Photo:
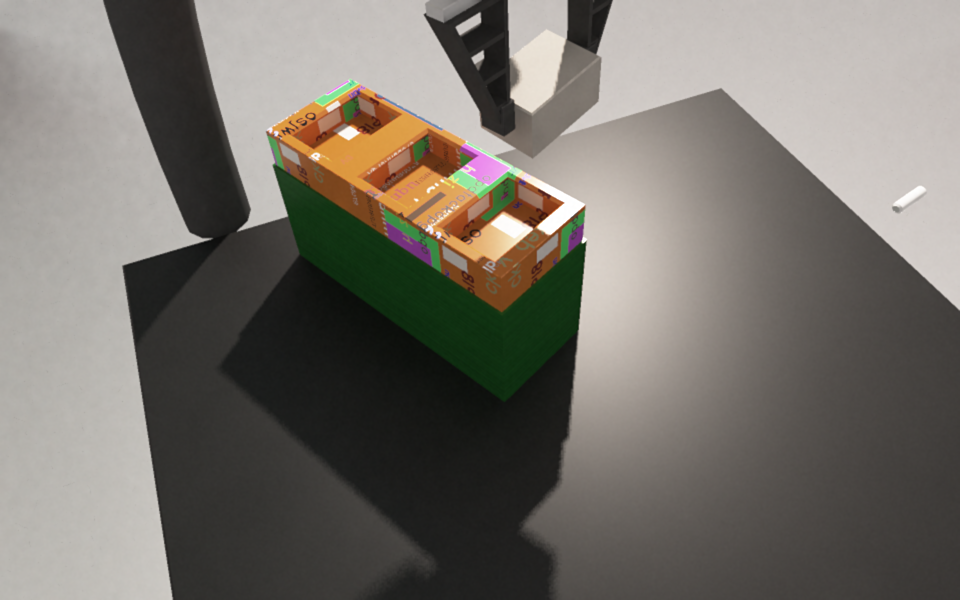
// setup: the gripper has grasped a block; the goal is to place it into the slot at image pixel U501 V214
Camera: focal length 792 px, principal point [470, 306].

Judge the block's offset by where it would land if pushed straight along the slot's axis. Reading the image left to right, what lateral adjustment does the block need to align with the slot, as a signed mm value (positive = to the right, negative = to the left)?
-20.7 mm
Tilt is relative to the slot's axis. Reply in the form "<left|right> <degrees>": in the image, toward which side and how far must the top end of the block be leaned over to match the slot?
right 2
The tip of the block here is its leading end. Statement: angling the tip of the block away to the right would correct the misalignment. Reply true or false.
false
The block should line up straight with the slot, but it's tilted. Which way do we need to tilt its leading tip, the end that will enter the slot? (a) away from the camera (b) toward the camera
b
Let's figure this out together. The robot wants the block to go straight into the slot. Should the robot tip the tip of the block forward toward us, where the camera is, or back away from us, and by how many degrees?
Forward toward us, 7 degrees.
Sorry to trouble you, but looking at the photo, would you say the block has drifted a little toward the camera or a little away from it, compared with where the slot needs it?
away
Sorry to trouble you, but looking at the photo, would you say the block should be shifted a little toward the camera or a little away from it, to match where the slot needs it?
toward
